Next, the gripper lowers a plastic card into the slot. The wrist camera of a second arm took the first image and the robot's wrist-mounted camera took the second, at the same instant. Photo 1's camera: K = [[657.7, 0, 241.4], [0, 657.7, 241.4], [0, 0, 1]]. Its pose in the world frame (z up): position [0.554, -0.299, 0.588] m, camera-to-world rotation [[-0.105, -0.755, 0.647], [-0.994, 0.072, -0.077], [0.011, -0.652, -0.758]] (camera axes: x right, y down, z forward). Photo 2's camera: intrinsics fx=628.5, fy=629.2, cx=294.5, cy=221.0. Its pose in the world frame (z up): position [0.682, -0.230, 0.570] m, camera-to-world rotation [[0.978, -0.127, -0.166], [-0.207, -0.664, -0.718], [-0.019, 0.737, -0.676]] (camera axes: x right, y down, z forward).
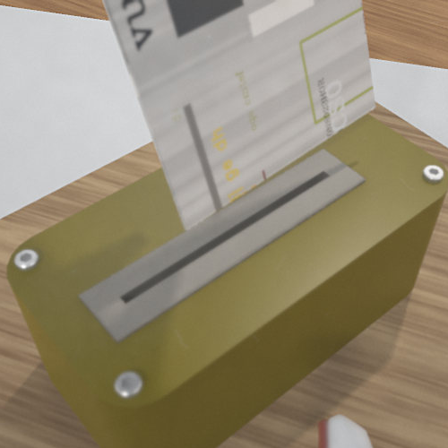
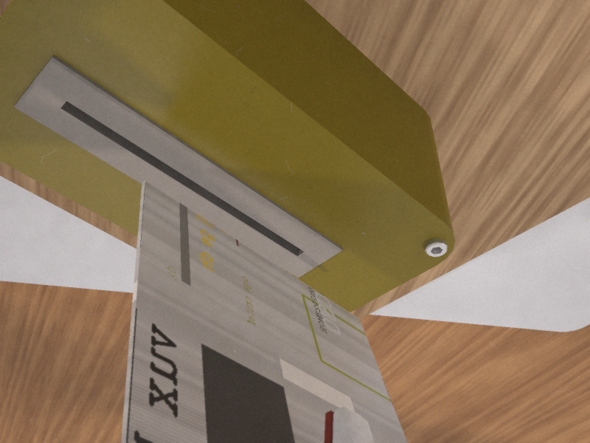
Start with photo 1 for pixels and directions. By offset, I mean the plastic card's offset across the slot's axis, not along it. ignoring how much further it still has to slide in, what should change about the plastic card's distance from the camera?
make it closer
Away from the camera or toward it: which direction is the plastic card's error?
Away from the camera.
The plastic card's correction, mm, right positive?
-11 mm
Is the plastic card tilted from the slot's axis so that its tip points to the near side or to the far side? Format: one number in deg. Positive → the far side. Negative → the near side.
-12
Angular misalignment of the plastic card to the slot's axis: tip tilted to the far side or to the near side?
Near side
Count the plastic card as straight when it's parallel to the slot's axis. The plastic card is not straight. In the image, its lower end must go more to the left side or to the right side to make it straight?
left
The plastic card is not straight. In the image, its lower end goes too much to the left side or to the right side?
right
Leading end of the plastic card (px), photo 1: (287, 164)
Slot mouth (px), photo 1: (233, 231)
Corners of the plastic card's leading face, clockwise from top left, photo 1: (190, 225), (368, 109), (371, 110), (193, 227)
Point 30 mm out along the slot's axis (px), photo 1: (233, 117)
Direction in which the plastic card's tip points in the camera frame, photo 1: [0.23, 0.78, 0.58]
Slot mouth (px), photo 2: (196, 187)
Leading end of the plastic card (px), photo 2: (261, 257)
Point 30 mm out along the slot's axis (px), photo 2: (171, 322)
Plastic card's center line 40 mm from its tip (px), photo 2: (297, 422)
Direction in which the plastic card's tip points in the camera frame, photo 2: [-0.17, -0.52, 0.84]
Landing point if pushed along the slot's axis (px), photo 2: (264, 224)
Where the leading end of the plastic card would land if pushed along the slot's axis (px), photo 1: (284, 193)
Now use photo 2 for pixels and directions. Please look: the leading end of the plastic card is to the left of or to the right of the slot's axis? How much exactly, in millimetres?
Right, 14 mm
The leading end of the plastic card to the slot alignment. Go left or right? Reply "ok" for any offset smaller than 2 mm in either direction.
Left
